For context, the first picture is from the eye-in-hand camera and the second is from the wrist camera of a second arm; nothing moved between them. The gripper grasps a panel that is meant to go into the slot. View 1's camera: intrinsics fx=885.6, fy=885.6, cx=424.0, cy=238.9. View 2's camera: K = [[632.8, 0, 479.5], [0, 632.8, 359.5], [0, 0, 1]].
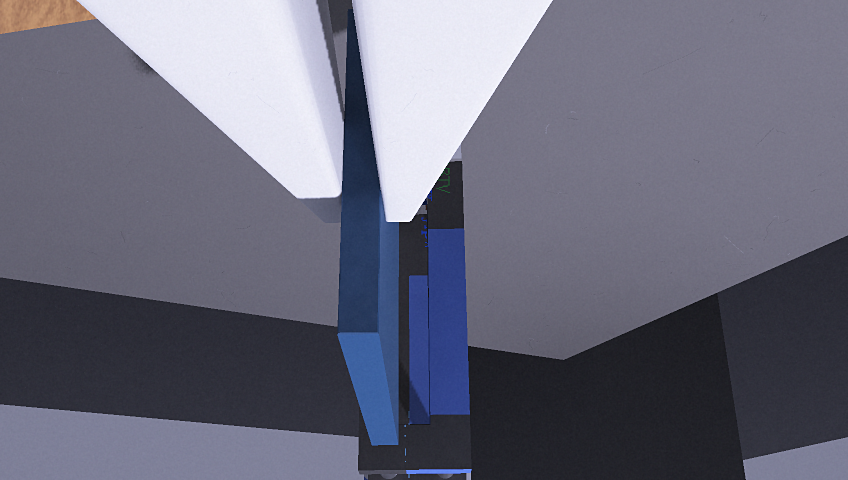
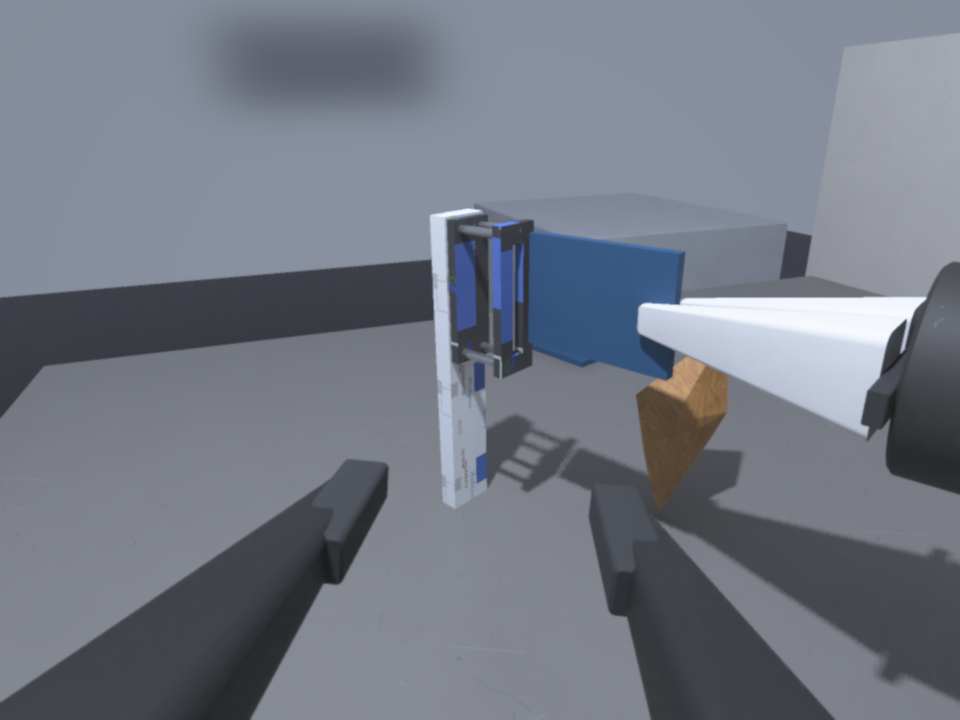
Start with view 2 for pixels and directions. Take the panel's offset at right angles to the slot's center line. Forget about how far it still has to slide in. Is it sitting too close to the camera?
No
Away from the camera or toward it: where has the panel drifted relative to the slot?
Away from it
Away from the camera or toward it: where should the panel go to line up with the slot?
Toward it
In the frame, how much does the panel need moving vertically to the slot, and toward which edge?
8.3 mm, toward the bottom edge
